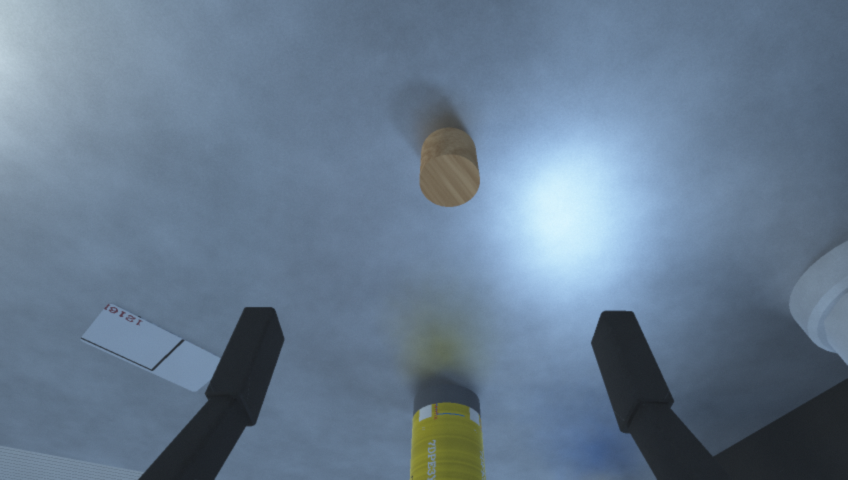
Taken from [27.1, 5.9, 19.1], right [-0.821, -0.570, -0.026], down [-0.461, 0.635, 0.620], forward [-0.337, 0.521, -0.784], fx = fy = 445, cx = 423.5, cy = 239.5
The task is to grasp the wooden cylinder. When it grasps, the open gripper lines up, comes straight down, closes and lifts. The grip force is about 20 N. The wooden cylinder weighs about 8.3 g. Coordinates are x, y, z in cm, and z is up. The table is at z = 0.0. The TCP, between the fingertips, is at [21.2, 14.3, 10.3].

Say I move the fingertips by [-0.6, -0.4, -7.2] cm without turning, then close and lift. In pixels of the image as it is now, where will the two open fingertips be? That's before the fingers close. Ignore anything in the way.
[343, 196] and [565, 197]

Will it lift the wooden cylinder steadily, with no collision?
No.

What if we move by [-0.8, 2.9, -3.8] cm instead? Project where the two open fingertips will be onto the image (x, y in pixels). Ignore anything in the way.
[295, 299] and [527, 301]

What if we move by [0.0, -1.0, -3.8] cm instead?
[322, 226] and [588, 228]
